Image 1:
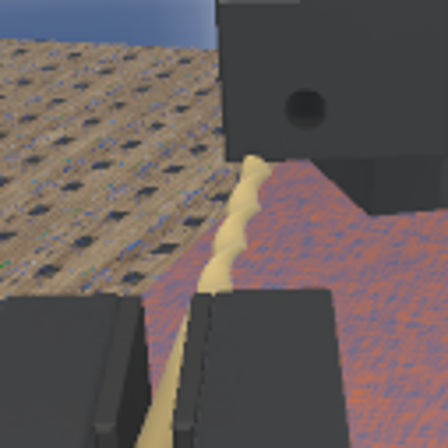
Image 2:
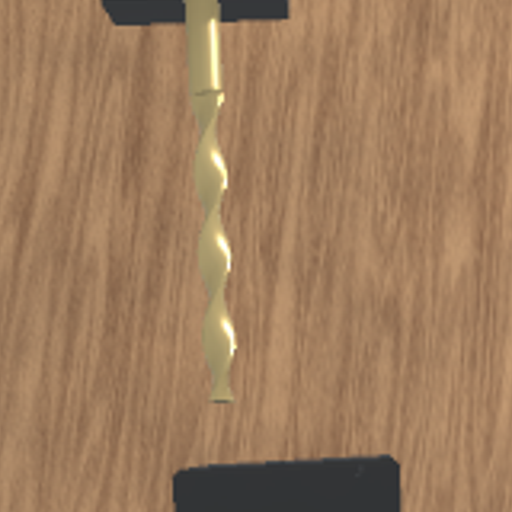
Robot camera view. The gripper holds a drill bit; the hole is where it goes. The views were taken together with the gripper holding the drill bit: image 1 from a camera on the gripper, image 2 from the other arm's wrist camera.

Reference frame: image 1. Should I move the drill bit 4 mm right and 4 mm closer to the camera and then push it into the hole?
No. Swing the drill bit's tail end 6° right, pivoting on its leading end. Then make that move, and push it straight in.
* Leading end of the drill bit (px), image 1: (259,165)
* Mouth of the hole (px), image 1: (305,109)
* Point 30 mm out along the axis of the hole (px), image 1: (299,248)
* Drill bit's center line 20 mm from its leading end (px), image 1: (224,261)
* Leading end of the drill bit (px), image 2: (221,401)
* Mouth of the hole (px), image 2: (259,462)
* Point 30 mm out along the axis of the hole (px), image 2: (238,123)
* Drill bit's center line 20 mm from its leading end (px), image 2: (211,187)
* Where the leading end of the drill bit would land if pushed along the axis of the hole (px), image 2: (225,464)
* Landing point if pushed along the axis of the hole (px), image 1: (261,141)

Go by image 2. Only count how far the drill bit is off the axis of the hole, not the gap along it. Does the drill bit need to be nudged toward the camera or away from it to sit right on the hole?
Toward it

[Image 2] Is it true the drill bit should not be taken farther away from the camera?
Yes
